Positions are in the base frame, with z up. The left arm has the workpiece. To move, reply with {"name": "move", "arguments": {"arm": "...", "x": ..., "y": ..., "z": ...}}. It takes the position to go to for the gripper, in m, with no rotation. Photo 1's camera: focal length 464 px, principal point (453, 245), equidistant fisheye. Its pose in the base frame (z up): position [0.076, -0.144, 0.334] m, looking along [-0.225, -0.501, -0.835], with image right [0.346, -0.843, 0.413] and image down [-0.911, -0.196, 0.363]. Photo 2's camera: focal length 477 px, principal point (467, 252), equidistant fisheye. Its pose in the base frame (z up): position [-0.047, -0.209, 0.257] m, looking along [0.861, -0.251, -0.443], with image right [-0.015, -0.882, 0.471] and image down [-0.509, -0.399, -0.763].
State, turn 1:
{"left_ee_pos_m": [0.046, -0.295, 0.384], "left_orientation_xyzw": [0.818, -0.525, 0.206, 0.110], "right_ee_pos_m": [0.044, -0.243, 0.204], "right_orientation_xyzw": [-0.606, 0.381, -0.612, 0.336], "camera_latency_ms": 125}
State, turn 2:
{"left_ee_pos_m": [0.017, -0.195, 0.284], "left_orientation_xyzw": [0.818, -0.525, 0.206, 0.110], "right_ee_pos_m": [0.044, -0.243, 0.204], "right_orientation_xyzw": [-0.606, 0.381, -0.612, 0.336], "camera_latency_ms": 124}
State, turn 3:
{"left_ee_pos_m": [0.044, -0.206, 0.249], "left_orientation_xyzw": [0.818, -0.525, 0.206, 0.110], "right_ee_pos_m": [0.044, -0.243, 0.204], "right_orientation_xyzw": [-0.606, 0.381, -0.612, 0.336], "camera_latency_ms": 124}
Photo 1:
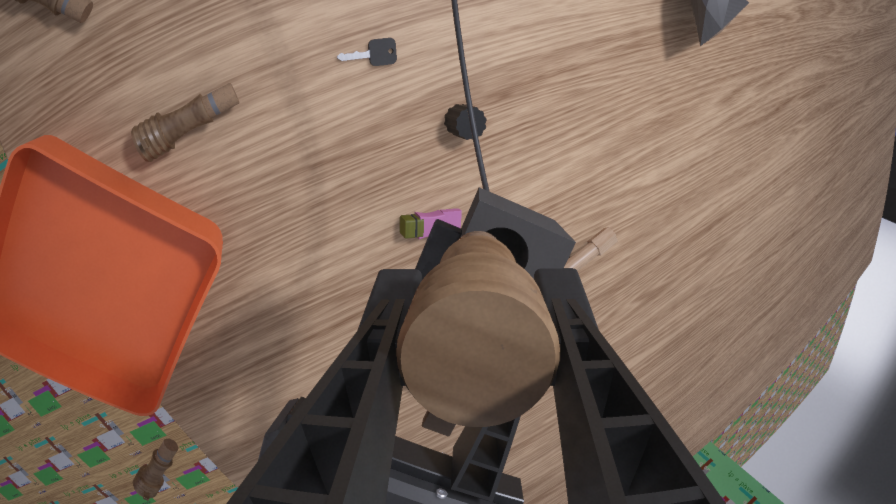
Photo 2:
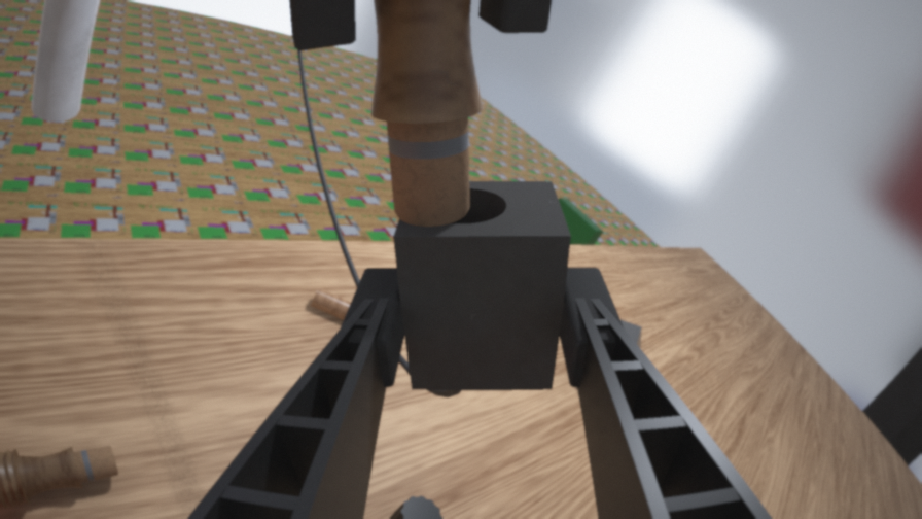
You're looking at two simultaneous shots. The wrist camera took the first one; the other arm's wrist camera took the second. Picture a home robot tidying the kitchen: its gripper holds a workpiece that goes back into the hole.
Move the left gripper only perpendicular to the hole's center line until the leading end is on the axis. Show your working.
Now at [0.044, -0.206, 0.249]
Move by [0.002, -0.006, 0.003]
x: 0.044 + 0.002 = 0.046
y: -0.206 - 0.006 = -0.212
z: 0.249 + 0.003 = 0.252
So: {"name": "move", "arguments": {"arm": "left", "x": 0.046, "y": -0.212, "z": 0.252}}
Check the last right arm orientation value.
[-0.606, 0.381, -0.612, 0.336]
